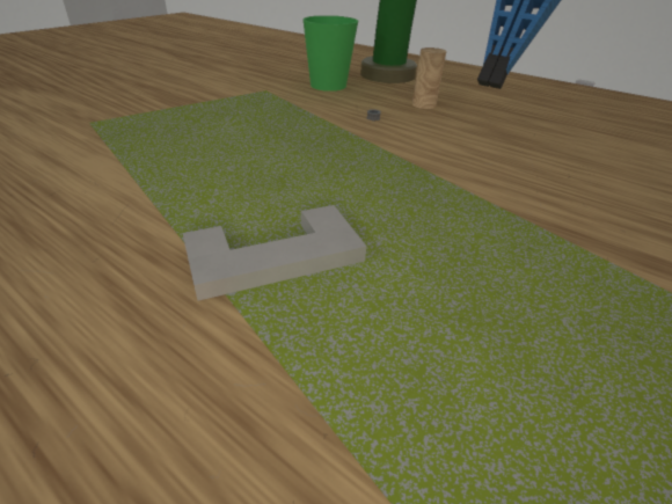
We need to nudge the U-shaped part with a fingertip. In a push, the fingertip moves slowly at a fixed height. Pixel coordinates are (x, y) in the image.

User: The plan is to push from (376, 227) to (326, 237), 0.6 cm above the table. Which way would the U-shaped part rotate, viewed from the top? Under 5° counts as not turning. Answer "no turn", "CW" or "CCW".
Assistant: no turn

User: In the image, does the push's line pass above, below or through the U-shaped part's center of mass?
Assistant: Through it

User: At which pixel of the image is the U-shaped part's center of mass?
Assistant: (276, 251)

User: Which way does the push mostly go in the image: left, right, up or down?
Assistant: left
